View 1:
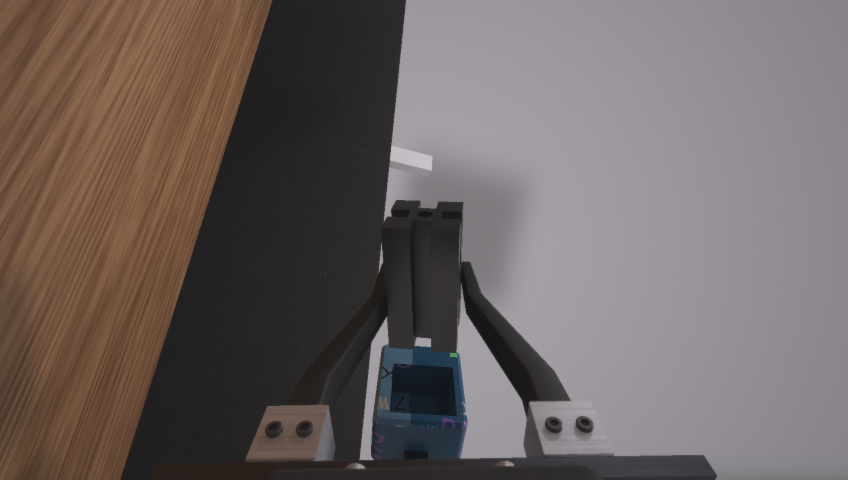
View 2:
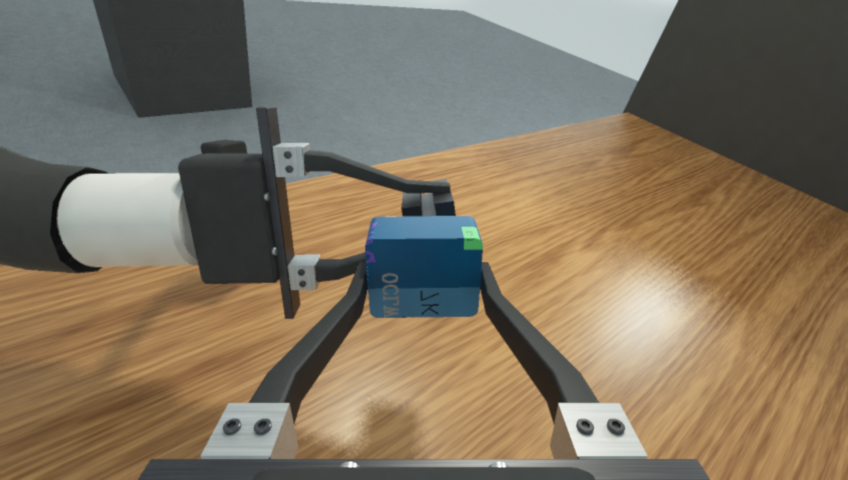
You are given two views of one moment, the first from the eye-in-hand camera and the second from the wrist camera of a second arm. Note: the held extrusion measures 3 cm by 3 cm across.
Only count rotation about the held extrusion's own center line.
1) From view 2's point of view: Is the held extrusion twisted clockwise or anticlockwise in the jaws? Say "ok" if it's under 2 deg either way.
Anticlockwise
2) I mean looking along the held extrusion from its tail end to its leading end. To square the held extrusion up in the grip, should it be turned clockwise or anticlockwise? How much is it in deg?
Anticlockwise, 8.1 deg
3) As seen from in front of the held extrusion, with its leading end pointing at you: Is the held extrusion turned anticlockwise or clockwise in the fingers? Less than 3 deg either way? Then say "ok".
Anticlockwise
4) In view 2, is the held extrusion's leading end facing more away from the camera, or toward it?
Toward
